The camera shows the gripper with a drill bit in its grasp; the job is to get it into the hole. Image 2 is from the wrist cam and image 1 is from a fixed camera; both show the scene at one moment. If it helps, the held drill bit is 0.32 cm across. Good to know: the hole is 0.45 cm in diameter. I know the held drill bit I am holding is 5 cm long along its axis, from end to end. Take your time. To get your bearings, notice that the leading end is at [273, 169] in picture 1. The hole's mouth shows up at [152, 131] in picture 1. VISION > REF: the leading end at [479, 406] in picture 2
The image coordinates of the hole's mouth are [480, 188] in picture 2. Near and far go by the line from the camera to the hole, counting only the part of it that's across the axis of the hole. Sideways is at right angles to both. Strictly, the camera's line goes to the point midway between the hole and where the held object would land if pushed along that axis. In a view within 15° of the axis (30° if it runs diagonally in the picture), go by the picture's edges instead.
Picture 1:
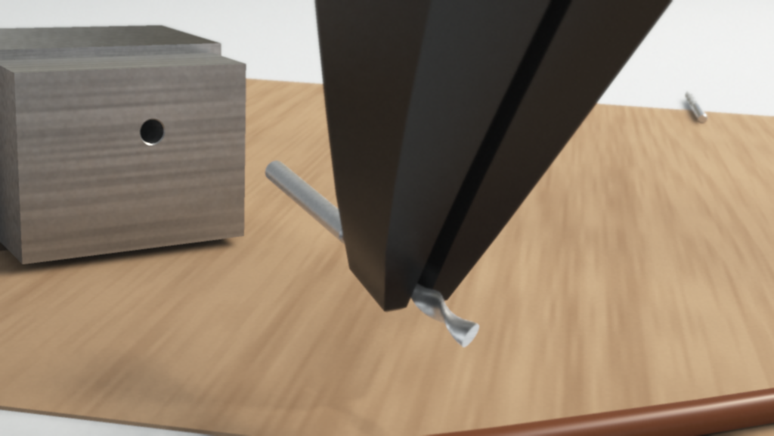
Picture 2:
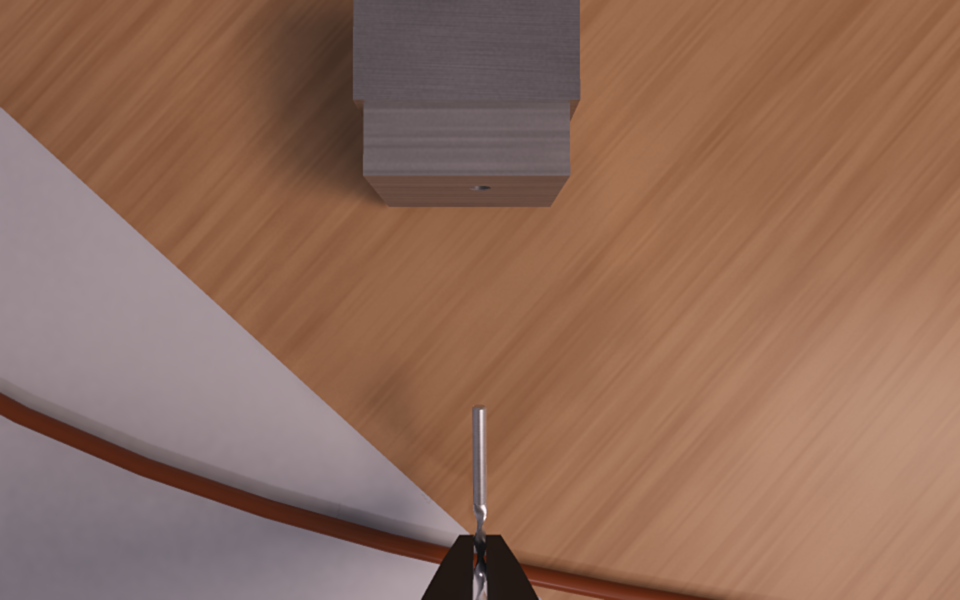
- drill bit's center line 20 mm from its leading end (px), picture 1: [341, 226]
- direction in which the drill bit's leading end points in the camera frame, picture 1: [-0.52, -0.41, 0.75]
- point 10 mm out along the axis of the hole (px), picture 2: [480, 232]
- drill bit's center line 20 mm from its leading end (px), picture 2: [479, 492]
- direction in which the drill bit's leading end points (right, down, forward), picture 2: [-0.01, -0.99, -0.14]
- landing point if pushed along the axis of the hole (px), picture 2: [479, 184]
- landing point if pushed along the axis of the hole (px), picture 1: [150, 111]
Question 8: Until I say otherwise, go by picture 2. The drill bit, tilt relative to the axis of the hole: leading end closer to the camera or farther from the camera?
closer
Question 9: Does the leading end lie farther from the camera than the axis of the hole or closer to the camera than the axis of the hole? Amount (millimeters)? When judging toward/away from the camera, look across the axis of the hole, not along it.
3.8 mm closer
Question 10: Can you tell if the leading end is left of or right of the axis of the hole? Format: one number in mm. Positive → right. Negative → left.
-0.2
